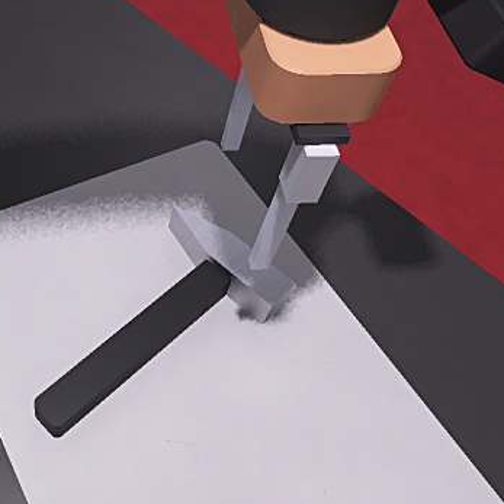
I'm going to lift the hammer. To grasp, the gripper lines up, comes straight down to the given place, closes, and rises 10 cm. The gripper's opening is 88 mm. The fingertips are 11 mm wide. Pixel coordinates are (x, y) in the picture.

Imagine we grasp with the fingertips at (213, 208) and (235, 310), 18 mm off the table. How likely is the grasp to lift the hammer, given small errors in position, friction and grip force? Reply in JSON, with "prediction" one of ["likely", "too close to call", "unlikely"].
{"prediction": "too close to call"}
